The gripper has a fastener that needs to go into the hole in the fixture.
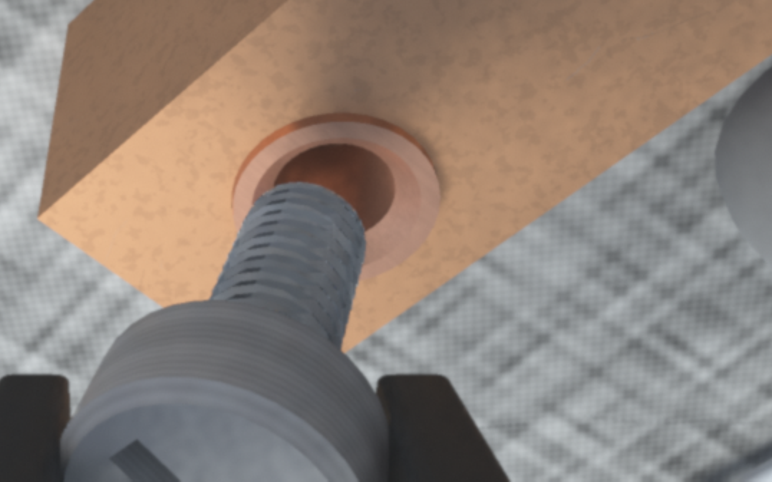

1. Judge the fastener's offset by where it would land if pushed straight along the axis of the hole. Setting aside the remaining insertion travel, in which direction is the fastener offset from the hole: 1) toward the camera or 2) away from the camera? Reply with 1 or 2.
1
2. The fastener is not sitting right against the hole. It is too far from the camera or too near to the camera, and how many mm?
Too near to the camera, by 7.1 mm.
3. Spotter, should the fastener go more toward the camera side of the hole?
No
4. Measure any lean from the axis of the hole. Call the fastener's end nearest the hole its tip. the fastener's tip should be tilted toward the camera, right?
yes
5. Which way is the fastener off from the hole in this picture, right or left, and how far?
Left, 2.9 mm
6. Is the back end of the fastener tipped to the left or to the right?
left
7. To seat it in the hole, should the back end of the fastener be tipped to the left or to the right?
right
